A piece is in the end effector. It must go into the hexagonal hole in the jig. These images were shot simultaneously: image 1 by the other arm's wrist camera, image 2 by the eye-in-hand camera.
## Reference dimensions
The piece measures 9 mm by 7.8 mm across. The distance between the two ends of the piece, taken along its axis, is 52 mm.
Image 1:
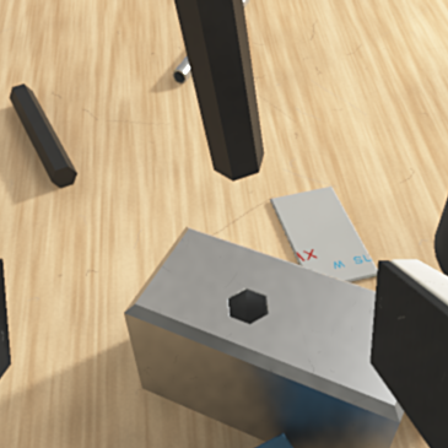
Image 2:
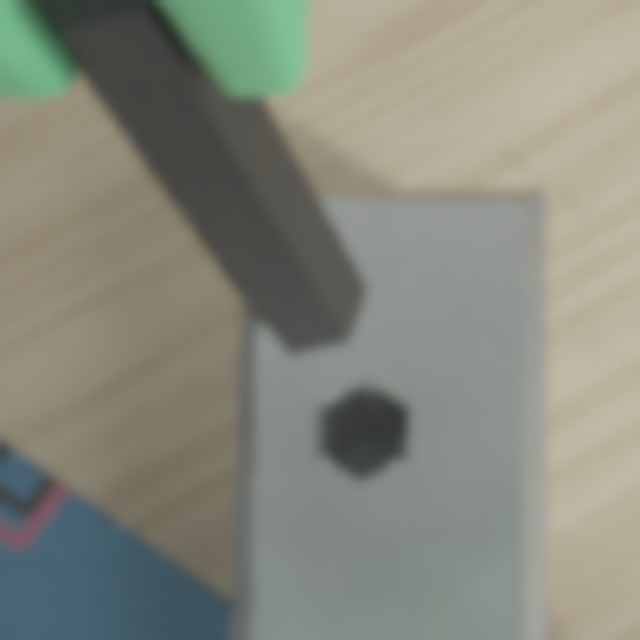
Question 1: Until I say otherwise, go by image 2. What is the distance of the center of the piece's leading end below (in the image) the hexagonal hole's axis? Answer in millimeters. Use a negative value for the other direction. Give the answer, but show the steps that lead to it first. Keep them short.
Tip at (310, 301), hexagonal hole at (362, 430)
Gap along the axis ≈ 39.9 mm
Pushed straight in, it lands at (353, 416)
Its miss has a component of 13.8 px toward the top of the picture
Scale that way ≈ 10.51 px/mm
Offset = 13.8 / 10.51 = 1.3 mm
Final answer: -1.3
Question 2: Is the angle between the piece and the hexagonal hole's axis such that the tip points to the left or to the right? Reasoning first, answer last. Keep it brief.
Tip at (310, 301)
30 mm back along its center line: (203, 132)
If it were straight, that would be at (262, 170)
The difference has a component of 60.9 px to the left
At about 16.48 px/mm, that's 60.9 / 16.48 = 3.7 mm
Its tail end leans asin(3.7 / 30) = 7° that way, so its tip points to the right
Final answer: right
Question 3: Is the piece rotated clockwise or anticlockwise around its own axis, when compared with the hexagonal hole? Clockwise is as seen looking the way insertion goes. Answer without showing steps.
clockwise
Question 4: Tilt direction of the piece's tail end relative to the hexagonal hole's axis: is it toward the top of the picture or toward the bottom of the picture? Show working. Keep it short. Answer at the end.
Tip at (310, 301)
30 mm back along its center line: (203, 132)
If it were straight, that would be at (262, 170)
The difference has a component of 37.5 px toward the top of the picture
At about 15.52 px/mm, that's 37.5 / 15.52 = 2.4 mm
Its tail end leans asin(2.4 / 30) = 5° that way, so its tip points toward the bottom of the picture
Final answer: up
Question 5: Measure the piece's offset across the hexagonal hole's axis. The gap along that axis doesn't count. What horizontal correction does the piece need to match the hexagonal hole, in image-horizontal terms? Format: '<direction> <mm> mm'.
right 0.9 mm
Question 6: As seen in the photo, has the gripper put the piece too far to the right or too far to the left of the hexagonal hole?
It has put it too far to the left.
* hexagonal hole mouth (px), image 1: (247, 305)
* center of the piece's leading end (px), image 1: (239, 161)
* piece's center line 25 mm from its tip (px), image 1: (214, 27)
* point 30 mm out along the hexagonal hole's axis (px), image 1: (248, 203)
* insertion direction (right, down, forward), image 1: [0.02, 0.62, 0.78]
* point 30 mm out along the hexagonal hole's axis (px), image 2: (334, 351)
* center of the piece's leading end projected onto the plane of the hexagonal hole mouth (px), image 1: (240, 306)
